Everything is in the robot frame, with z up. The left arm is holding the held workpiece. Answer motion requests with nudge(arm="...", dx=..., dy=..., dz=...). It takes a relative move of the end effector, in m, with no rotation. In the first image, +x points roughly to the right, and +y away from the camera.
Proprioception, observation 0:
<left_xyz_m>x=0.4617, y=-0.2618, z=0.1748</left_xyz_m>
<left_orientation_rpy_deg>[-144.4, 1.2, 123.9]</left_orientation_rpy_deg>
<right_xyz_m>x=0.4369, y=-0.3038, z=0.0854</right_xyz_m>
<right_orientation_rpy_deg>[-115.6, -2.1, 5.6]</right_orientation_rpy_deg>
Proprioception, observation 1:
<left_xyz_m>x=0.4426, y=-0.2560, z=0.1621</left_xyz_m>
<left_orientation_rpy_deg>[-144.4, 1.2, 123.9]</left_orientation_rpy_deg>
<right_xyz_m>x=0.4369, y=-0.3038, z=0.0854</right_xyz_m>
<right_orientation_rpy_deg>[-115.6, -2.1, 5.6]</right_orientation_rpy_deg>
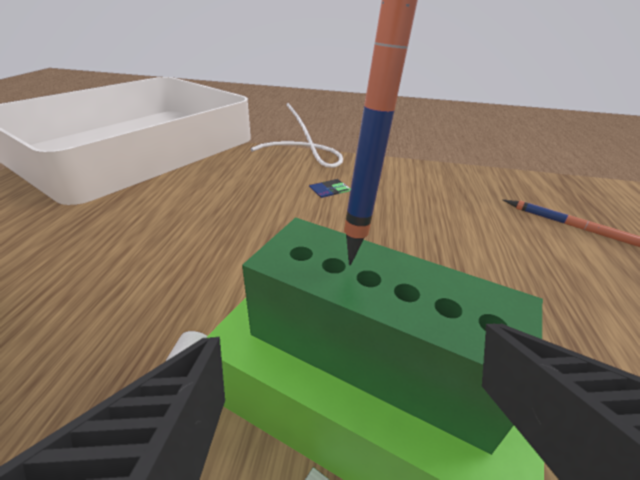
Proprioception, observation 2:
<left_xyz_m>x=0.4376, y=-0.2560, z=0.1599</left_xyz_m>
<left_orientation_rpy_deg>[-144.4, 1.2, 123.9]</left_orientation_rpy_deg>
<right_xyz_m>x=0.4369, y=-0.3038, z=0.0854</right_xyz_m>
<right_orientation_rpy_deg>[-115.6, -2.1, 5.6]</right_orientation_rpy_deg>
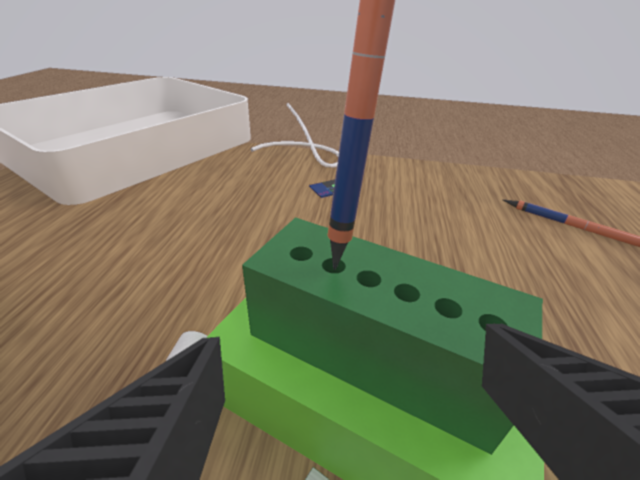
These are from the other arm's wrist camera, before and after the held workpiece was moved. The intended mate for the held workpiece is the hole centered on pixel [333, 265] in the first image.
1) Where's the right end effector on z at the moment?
0.0854
